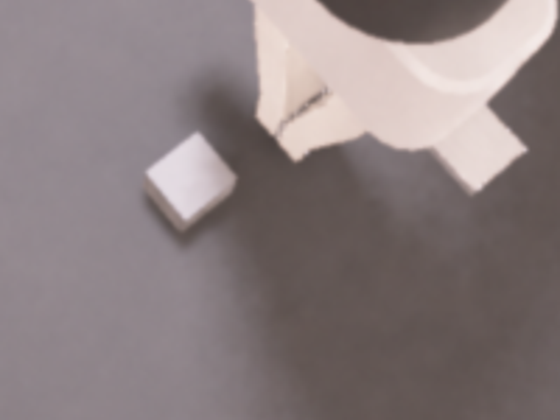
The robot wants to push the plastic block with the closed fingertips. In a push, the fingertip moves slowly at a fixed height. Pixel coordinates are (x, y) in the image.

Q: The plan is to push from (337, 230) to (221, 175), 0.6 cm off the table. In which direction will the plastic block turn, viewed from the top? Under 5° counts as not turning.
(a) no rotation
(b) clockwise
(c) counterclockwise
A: c
